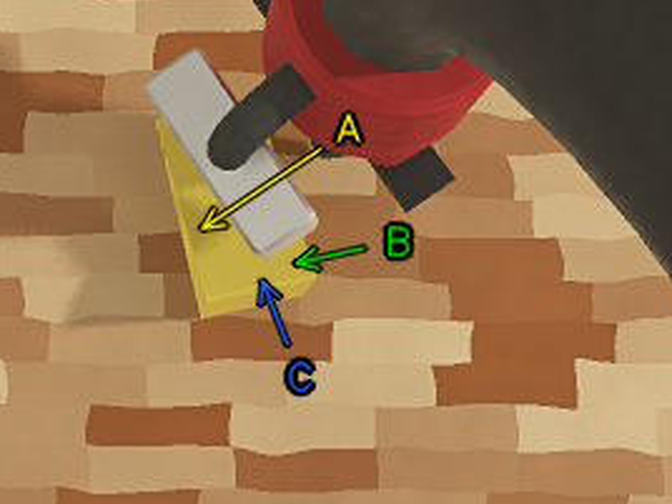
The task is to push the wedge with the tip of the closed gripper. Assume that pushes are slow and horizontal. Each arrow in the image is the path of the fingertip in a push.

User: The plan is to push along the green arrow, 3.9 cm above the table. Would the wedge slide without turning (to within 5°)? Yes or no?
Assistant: No

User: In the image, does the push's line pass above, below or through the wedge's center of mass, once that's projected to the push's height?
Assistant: Below it

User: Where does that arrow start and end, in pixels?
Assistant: From (363, 248) to (297, 263)
